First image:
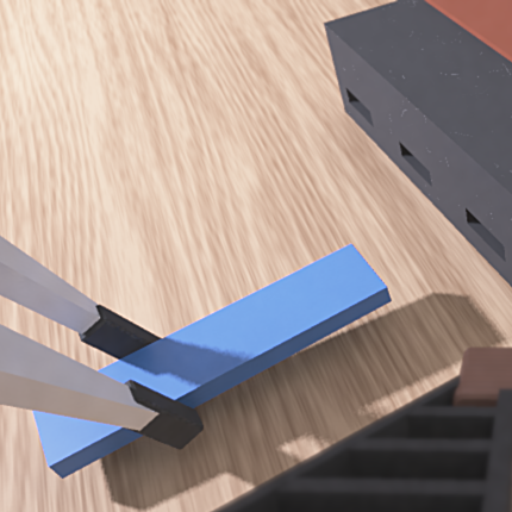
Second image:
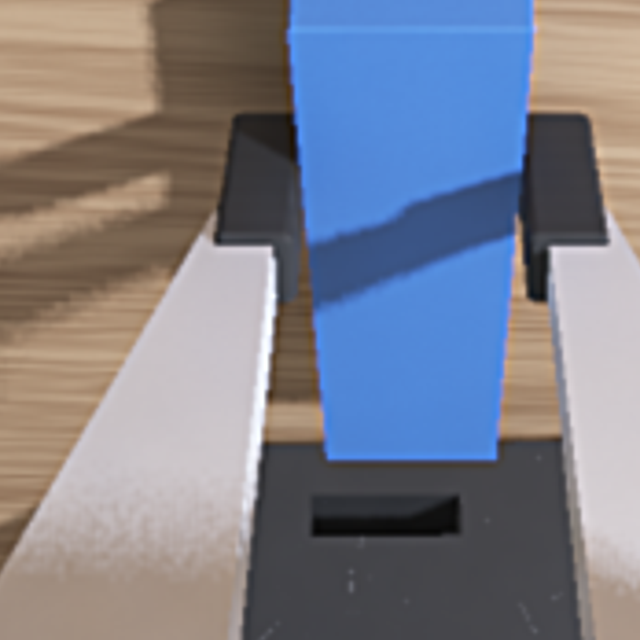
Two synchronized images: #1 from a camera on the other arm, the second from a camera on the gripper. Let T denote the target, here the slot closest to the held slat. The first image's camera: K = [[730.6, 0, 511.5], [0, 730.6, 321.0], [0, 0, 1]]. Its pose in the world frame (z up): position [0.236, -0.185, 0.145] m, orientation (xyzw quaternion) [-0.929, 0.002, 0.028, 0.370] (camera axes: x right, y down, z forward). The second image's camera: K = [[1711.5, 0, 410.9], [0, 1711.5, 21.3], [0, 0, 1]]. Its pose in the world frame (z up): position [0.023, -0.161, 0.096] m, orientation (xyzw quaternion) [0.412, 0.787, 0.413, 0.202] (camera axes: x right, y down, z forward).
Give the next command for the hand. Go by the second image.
Tilt the held slat's rear end 2 degrees right and 3 degrees toward the camera, pivoting on its tip. Shift the held slat 2.6 mm left and 1.8 mm away from the camera. Then slide it straight in.
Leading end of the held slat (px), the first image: (371, 271)
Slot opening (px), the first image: (484, 234)
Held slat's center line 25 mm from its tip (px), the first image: (286, 316)
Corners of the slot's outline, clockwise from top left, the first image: (465, 207), (504, 246), (505, 262), (467, 223)
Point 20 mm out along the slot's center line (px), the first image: (422, 261)
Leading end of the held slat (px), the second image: (411, 438)
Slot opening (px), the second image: (386, 515)
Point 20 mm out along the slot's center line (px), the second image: (389, 463)
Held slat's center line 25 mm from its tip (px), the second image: (411, 342)
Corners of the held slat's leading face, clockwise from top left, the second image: (328, 417), (494, 417), (495, 459), (327, 459)
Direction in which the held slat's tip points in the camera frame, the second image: [0.00, 0.63, 0.78]
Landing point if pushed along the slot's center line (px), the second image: (403, 529)
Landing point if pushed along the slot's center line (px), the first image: (480, 224)
